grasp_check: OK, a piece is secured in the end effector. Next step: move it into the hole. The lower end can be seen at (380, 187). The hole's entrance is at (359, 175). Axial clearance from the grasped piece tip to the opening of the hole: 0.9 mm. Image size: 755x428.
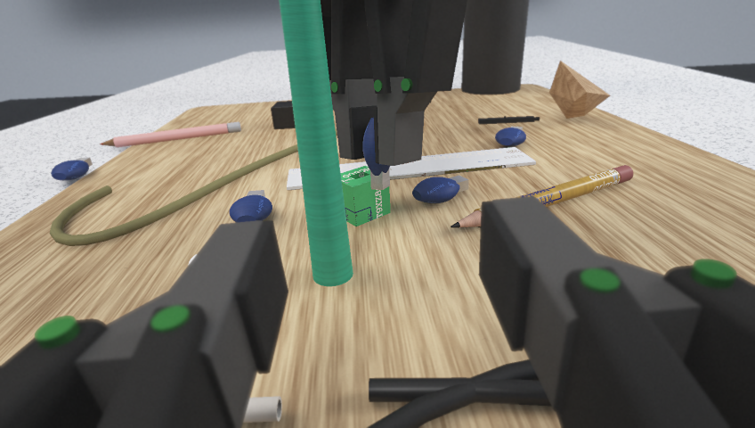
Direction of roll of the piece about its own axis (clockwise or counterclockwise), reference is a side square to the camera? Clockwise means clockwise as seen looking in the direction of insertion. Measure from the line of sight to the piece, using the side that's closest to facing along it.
Clockwise
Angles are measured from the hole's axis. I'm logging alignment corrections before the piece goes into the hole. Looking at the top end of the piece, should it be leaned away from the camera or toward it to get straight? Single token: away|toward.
toward
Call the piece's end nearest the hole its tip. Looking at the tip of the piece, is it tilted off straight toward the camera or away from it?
Toward
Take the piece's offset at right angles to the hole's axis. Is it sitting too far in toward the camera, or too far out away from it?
Too far in toward the camera
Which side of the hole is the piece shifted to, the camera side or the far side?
The camera side, 20.6 mm.
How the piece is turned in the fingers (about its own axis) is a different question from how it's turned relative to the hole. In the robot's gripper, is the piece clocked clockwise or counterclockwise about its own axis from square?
Counterclockwise
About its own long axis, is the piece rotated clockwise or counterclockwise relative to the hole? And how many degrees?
Counterclockwise, 28°
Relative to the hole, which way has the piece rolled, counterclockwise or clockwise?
Counterclockwise
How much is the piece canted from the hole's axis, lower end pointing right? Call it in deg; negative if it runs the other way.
-1
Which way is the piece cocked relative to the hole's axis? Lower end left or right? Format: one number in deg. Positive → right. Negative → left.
-1
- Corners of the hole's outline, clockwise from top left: (348, 176), (362, 171), (369, 174), (355, 179)
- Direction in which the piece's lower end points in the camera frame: [0.04, 0.95, 0.29]
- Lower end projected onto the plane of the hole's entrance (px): (380, 189)
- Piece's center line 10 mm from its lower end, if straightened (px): (379, 167)
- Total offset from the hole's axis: 22.9 mm
